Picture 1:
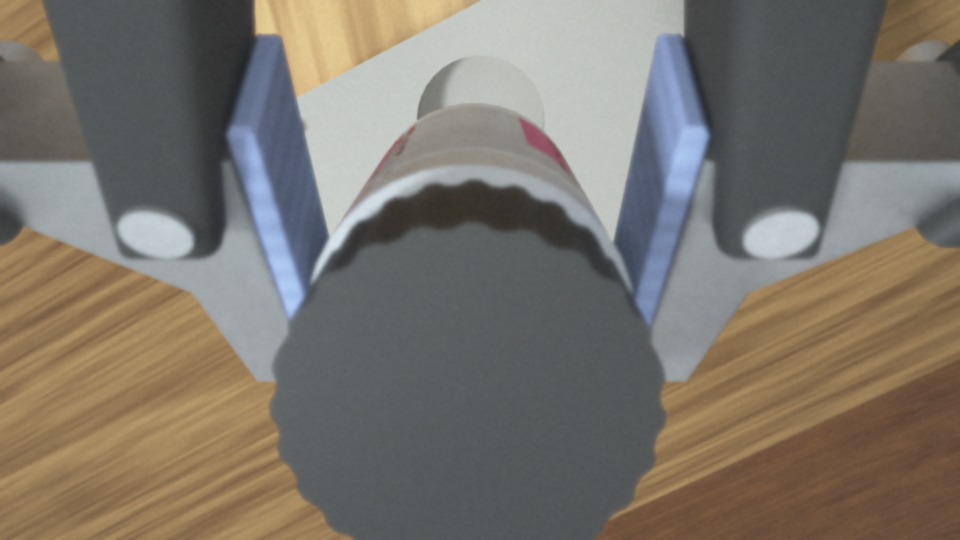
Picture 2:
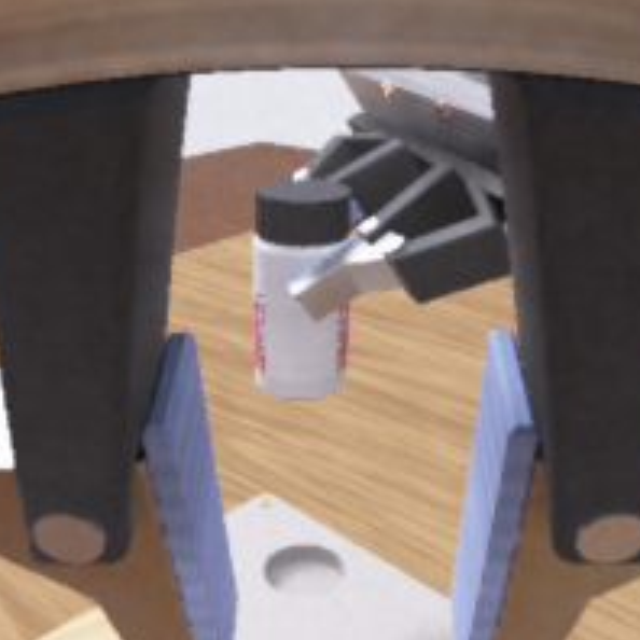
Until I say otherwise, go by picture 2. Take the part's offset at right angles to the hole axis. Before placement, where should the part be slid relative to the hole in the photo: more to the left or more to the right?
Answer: It should be slid more to the right.
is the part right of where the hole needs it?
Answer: no
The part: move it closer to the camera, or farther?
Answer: Farther
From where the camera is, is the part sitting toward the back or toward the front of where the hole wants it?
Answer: front
